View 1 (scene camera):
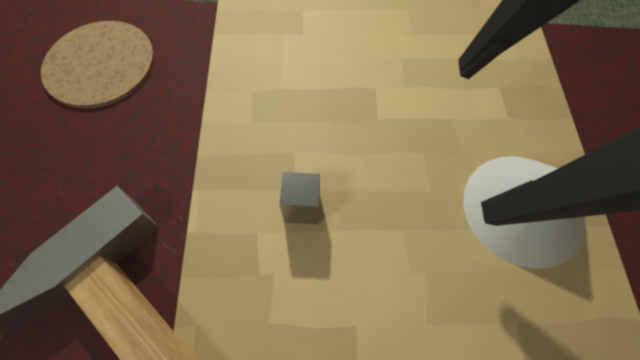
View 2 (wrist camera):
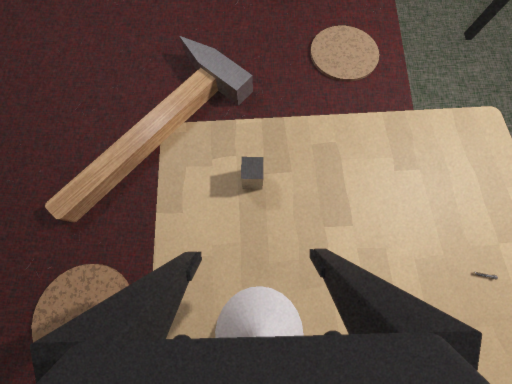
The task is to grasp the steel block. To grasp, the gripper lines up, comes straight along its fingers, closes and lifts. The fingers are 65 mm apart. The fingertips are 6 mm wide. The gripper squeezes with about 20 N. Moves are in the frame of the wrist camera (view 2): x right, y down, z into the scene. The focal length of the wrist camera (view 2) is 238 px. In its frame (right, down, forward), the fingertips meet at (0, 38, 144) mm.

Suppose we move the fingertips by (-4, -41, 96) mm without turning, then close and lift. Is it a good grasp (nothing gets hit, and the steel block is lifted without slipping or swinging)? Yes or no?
No

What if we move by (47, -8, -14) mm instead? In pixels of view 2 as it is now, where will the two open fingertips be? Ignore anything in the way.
(281, 248) and (400, 245)

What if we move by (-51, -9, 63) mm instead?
(159, 225) and (234, 224)
